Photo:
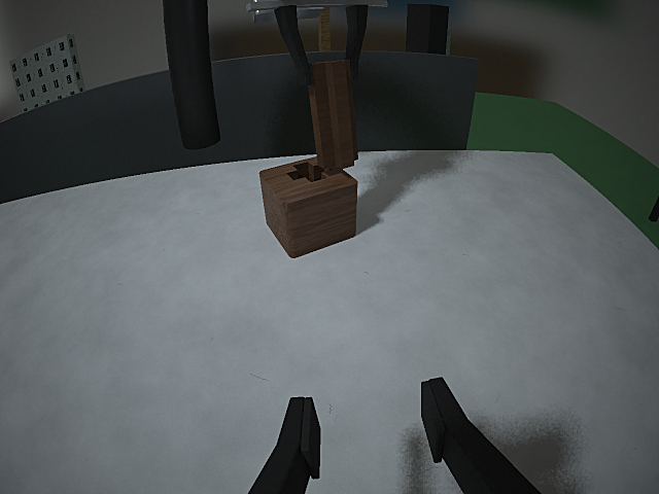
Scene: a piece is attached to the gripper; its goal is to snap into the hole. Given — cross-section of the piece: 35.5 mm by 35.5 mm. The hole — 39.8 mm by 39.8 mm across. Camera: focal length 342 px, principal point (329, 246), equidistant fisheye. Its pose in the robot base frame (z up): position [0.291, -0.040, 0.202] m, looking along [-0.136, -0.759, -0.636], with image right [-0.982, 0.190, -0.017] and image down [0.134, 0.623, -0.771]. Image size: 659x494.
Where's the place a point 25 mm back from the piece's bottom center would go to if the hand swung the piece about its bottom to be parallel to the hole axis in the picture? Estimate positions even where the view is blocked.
(338, 137)

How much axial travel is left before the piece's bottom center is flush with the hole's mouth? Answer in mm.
9.0 mm

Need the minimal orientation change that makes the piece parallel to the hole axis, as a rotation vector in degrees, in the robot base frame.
[-7, -4, 0]

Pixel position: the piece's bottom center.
(338, 162)

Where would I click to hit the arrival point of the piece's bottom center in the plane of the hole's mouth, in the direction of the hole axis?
(338, 171)

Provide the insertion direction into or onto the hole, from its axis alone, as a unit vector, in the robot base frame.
[0.00, 0.00, -1.00]

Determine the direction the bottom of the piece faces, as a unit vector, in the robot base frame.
[-0.07, 0.12, -0.99]

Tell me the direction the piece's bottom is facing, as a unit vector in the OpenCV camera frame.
[0.10, 0.83, 0.55]

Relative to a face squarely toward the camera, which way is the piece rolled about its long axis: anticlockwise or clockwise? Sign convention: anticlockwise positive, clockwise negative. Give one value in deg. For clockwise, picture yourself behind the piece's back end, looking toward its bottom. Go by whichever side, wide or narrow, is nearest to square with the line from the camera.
28

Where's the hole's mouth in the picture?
(309, 171)

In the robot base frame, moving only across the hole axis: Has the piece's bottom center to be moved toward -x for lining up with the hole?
No

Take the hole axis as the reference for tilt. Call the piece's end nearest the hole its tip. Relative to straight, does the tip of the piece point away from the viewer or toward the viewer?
toward

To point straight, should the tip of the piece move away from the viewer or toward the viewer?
away

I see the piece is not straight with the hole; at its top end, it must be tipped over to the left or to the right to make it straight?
It must be tipped to the right.

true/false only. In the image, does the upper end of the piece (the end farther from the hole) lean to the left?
true

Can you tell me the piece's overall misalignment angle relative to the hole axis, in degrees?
8
